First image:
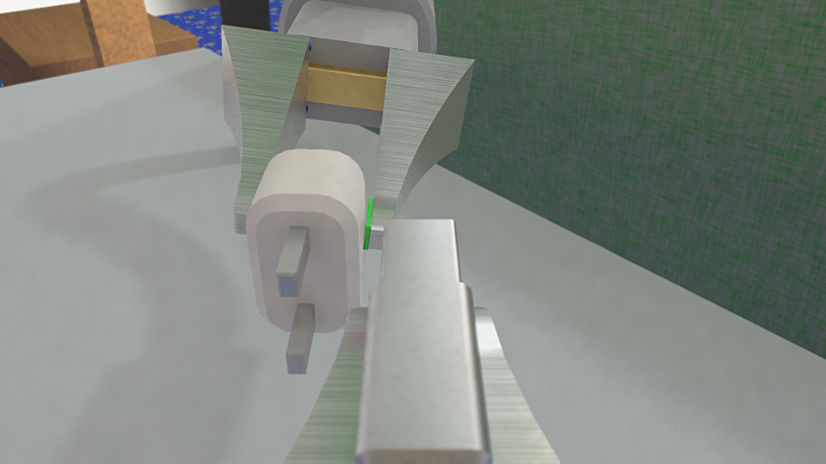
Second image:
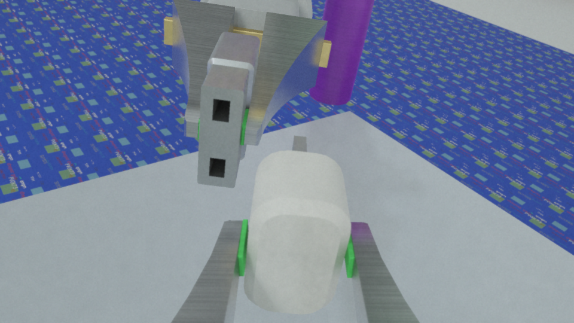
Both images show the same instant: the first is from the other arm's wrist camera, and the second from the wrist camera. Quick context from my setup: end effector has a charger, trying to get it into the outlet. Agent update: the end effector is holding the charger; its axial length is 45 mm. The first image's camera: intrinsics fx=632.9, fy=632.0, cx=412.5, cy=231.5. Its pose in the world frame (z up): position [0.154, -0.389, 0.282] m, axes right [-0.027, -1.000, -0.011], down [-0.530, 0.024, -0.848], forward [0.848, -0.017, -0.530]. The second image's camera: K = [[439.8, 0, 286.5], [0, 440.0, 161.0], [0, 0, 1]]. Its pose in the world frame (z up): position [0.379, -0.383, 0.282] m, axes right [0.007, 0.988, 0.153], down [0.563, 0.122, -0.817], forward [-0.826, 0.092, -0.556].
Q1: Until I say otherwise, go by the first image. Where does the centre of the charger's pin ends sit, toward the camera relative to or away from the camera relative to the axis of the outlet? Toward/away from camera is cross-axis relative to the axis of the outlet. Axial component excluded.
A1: away
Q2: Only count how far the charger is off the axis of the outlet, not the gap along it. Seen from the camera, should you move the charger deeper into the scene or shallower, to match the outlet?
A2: Shallower
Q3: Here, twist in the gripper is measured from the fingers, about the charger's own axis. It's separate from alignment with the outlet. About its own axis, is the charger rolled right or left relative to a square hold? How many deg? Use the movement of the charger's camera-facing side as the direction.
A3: 6.4° left
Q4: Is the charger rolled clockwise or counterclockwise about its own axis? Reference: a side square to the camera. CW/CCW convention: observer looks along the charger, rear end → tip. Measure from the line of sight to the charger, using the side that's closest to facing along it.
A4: clockwise
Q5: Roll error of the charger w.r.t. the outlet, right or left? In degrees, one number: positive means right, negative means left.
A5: 1.5
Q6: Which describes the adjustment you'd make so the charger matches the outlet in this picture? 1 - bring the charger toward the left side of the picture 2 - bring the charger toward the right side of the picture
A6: 2
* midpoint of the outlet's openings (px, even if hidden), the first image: (419, 298)
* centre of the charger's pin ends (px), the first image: (291, 327)
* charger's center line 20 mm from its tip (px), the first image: (305, 270)
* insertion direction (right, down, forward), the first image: [0.00, 0.55, -0.83]
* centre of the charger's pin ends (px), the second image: (294, 171)
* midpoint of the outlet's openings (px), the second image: (219, 140)
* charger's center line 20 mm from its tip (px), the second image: (294, 207)
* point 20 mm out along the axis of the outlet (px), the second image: (209, 174)
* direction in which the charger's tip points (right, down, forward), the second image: [0.02, -0.54, 0.84]
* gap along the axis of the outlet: 0.2 mm
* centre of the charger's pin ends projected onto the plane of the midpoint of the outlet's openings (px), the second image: (294, 170)
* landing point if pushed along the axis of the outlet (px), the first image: (291, 328)
